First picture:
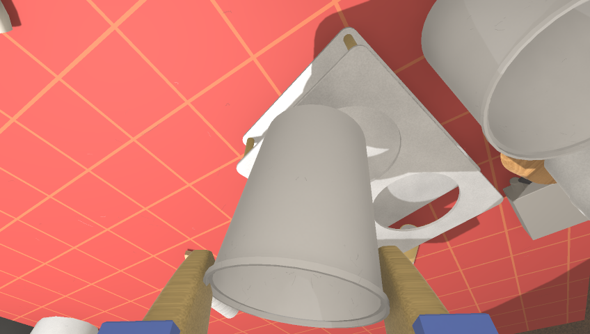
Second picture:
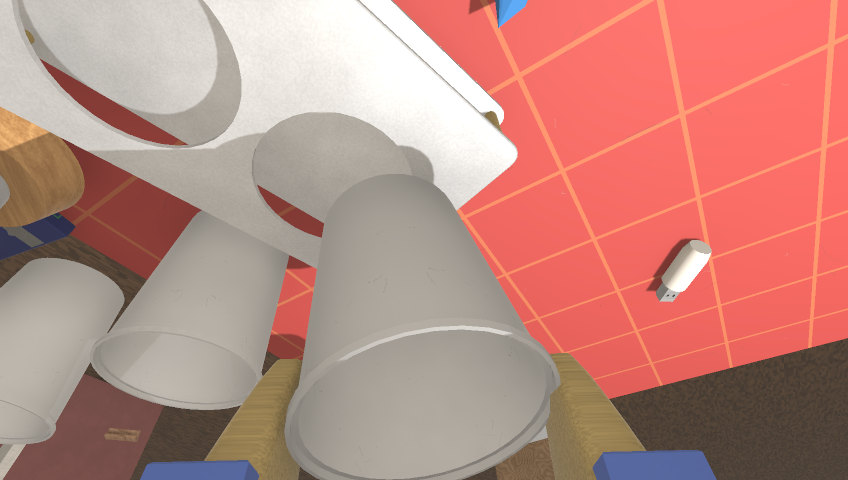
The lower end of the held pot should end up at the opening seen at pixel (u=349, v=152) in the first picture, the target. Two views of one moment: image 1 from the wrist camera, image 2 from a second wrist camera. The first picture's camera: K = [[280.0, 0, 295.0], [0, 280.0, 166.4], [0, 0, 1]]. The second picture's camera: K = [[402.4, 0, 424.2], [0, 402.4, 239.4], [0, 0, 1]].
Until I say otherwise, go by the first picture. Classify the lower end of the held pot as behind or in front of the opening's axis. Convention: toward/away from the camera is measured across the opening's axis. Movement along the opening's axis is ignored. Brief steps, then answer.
The first picture: leading end at [314, 145], opening at [349, 152]
The second picture: leading end at [392, 235], opening at [334, 186]
Let g be the gap along the axis, d the offset away from the first picture's camera, and s the offset to the right in the first picture
s ≈ -17.0 mm
In the first picture it looks -7.7 mm out along the axis: 0.63 g + 0.78 d + 0.07 s = -7.7
In the second picture it looks 12.0 mm out along the axis: 0.6 g - 0.66 d + 0.44 s = 12.0
Solving: g = 12.3 mm, d = -18.3 mm
So: in front
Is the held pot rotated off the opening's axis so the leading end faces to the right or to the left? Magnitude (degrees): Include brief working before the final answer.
Leading end at [314, 145]
50 mm back along its center line: [302, 235]
If it were straight, that would be at [324, 225]
The difference has a component of 24.7 px to the left
At about 2.65 px/mm, that's 24.7 / 2.65 = 9.3 mm
Its tail end leans asin(9.3 / 50) = 11° that way, so its leading end points to the right
So: 11 degrees right
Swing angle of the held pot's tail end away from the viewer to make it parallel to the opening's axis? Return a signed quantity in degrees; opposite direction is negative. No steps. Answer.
-6
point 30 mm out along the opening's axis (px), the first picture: [359, 189]
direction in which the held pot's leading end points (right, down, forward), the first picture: [0.14, -0.74, 0.65]
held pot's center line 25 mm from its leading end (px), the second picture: [400, 279]
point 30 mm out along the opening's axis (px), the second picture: [320, 243]
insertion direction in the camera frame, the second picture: [-0.02, -0.68, 0.73]
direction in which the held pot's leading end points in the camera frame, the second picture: [-0.17, -0.56, 0.81]
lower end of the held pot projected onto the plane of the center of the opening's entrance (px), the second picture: [393, 214]
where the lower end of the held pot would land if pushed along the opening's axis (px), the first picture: [313, 132]
